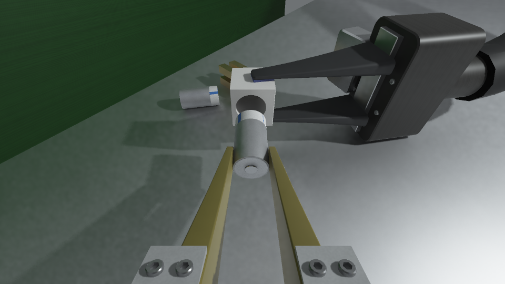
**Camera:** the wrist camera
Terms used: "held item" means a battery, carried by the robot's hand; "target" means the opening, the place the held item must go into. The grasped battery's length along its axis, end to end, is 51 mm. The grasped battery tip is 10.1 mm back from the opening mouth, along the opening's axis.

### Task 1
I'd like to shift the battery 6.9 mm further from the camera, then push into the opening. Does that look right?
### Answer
Not yet. That move goes the wrong way. Shift the battery 6.9 mm nearer to the camera. Then push it straight in.
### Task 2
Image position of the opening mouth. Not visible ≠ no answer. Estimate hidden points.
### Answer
[250, 108]
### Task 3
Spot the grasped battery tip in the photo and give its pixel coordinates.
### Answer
[250, 121]
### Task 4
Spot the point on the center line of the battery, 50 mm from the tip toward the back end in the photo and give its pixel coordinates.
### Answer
[251, 168]
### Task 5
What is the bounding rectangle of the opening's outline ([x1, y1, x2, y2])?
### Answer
[235, 95, 266, 119]
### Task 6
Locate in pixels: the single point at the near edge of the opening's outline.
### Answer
[250, 95]
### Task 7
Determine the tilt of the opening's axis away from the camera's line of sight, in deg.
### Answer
37°
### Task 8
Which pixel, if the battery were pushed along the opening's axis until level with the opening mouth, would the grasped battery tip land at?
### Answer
[250, 114]
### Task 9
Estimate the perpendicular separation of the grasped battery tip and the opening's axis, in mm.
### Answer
6.9 mm
